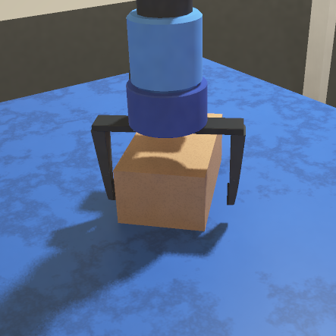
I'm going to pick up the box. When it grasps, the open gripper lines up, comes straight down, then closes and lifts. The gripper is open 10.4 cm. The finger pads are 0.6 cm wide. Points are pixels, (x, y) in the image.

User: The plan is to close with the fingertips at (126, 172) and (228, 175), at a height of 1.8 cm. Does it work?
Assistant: Yes
